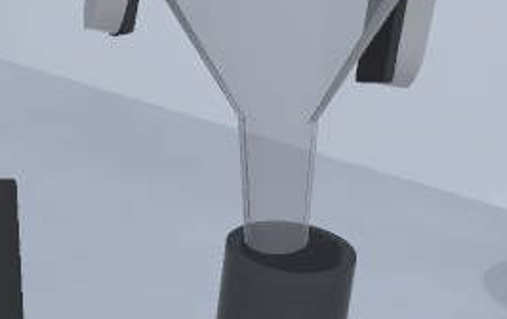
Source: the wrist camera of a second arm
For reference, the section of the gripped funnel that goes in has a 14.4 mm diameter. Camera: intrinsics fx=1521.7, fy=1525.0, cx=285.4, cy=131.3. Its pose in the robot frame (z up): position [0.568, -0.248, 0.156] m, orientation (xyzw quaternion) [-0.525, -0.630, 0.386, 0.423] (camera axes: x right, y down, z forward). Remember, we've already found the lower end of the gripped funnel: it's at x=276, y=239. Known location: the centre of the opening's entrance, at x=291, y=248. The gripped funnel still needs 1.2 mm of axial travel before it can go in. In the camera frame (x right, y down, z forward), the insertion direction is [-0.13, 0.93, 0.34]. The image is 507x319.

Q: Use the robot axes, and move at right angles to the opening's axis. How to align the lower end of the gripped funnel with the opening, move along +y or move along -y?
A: +y

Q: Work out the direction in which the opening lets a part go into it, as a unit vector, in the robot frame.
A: [0.00, 0.00, -1.00]

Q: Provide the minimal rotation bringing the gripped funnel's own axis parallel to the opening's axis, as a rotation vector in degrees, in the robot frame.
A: [-6, -3, 0]

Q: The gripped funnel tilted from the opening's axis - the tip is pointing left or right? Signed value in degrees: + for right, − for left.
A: 6

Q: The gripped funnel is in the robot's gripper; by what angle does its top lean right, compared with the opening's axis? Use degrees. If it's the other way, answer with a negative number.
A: -6

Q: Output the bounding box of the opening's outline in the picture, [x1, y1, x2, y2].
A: [236, 225, 345, 273]

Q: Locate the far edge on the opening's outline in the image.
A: x=294, y=226

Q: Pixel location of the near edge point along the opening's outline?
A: x=288, y=271

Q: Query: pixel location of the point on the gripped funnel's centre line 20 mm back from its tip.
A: x=278, y=139

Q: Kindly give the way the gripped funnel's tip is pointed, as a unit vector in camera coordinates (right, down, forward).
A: [-0.02, 0.92, 0.39]

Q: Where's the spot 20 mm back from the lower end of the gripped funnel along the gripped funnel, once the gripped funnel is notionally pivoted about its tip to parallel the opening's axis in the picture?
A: x=290, y=138
